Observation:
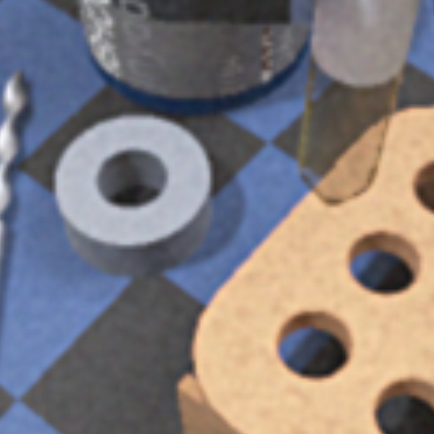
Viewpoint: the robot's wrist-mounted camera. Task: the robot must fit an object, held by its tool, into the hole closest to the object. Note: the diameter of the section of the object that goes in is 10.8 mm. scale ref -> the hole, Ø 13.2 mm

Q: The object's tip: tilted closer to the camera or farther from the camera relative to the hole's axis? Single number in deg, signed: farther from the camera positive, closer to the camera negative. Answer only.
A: 4
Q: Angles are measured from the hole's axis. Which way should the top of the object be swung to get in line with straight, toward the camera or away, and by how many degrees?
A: Away from the camera, 4°
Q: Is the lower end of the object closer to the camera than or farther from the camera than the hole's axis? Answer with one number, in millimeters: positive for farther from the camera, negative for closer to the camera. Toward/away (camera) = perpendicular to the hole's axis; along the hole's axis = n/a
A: 4
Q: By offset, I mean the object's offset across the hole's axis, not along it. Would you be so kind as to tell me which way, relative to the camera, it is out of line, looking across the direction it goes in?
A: Away from the camera
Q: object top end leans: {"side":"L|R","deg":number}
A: {"side":"R","deg":2}
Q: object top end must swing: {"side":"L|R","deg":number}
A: {"side":"L","deg":2}
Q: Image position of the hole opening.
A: [314, 343]
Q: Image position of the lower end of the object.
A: [331, 198]
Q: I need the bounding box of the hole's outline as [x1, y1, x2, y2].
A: [276, 309, 352, 378]
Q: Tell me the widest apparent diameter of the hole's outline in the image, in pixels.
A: 76
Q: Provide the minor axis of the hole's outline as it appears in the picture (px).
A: 68
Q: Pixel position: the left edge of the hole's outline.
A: [276, 338]
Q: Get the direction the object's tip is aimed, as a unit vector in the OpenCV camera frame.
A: [-0.02, 0.23, 0.97]
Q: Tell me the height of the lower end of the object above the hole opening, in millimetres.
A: 40
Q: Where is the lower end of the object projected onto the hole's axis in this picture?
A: [330, 222]
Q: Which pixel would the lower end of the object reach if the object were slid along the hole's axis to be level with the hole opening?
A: [316, 322]
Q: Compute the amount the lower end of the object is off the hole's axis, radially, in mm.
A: 4
